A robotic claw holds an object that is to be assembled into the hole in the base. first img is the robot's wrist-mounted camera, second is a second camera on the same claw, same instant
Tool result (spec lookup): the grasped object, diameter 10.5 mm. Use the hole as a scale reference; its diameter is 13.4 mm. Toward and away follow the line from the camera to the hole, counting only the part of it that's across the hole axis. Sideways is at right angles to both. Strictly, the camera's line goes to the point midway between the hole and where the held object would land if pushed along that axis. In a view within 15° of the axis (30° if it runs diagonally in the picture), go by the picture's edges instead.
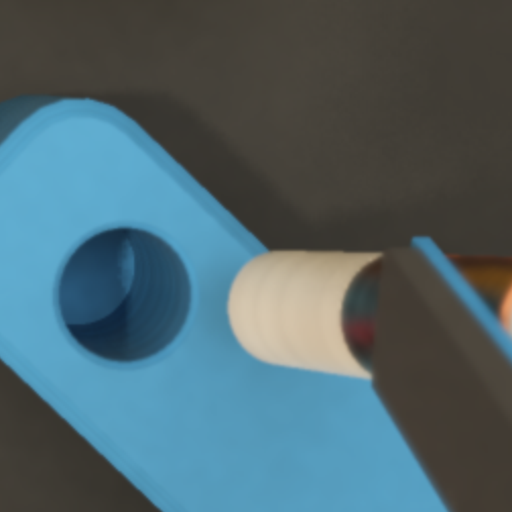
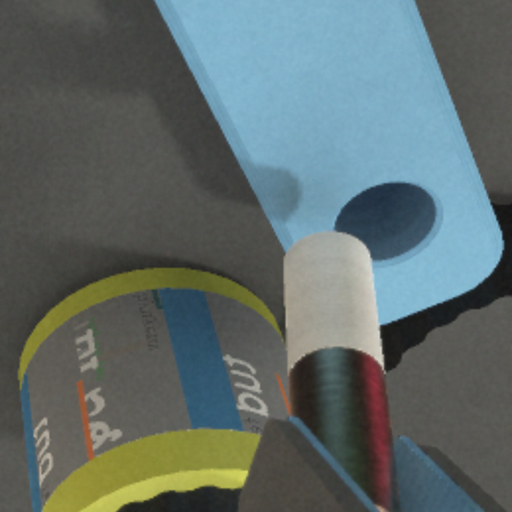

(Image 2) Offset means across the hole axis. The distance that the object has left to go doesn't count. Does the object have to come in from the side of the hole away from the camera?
No
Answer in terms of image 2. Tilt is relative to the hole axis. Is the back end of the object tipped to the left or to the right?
left
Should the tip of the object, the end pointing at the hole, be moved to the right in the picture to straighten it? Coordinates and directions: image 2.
No
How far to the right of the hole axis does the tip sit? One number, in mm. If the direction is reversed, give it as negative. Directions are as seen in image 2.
-8.5
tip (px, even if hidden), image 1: (278, 307)
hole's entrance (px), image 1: (126, 295)
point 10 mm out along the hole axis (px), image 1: (149, 309)
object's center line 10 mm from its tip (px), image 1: (331, 312)
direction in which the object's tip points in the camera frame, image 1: [-0.22, 0.08, 0.97]
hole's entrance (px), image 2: (386, 225)
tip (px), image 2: (326, 261)
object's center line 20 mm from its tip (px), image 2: (335, 372)
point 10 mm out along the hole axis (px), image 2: (408, 272)
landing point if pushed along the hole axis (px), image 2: (304, 208)
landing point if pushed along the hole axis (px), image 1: (244, 291)
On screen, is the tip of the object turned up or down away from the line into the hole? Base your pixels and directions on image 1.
down
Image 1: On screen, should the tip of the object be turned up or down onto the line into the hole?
up
